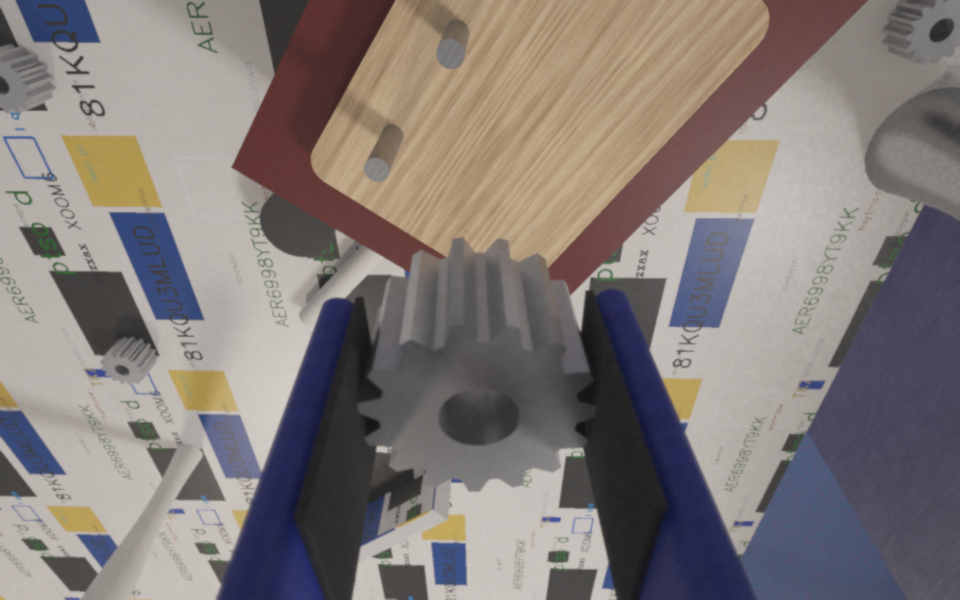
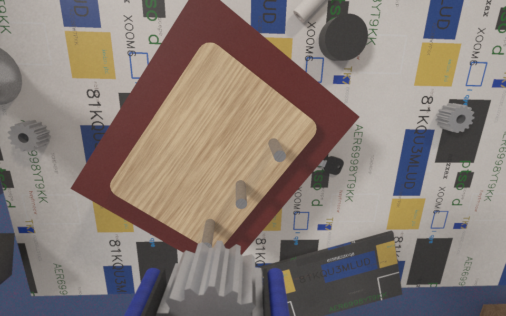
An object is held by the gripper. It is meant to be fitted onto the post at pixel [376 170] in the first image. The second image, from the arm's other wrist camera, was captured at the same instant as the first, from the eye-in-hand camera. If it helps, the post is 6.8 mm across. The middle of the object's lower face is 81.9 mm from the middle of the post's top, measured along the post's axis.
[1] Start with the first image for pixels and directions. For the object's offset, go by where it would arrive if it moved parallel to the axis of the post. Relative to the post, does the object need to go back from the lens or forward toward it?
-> Back from the lens, 20.6 mm.
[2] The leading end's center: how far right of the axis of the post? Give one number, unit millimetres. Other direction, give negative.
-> 24.4
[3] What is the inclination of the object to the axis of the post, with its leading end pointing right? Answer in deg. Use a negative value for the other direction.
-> -3
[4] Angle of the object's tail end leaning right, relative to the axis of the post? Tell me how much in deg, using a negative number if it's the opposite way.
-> 3
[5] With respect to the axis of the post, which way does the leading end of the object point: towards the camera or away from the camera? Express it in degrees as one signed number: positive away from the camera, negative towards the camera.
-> 1
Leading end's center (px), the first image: [476, 321]
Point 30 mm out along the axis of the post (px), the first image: [352, 221]
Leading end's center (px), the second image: [217, 279]
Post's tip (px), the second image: [279, 156]
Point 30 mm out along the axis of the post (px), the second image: [289, 176]
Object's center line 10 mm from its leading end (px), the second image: [213, 306]
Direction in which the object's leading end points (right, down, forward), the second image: [-0.01, -0.31, 0.95]
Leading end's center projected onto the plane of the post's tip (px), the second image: [226, 176]
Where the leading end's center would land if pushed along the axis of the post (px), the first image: [485, 127]
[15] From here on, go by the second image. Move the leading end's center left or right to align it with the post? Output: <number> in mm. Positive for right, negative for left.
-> 31.4
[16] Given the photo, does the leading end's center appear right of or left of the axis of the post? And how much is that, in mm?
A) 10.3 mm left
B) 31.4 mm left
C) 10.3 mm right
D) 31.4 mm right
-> B
